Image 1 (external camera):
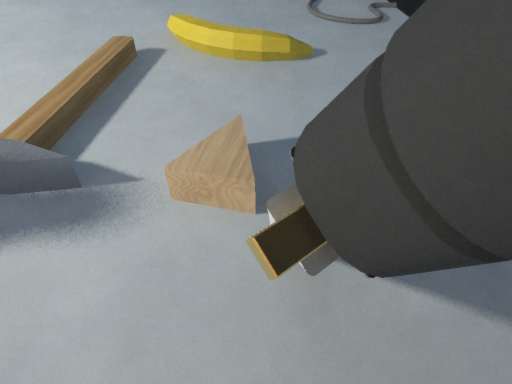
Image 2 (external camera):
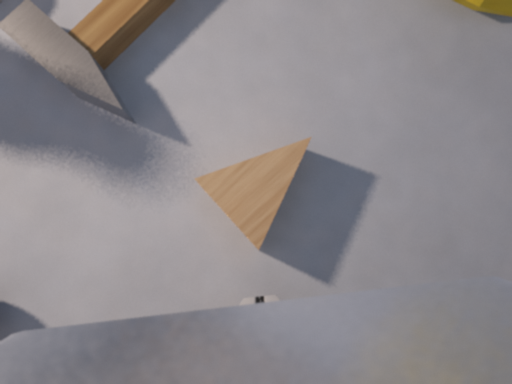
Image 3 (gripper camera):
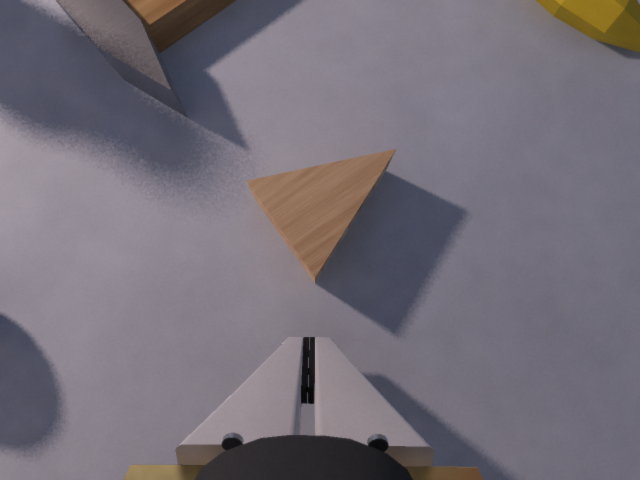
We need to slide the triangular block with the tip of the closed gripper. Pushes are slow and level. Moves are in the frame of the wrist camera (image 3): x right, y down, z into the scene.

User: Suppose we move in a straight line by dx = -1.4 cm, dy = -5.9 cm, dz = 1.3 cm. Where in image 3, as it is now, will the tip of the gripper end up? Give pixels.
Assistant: (278, 205)

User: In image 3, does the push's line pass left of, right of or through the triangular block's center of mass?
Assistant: Left of it

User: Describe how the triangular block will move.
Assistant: It slides, and turns clockwise by about 25° (seen from above).
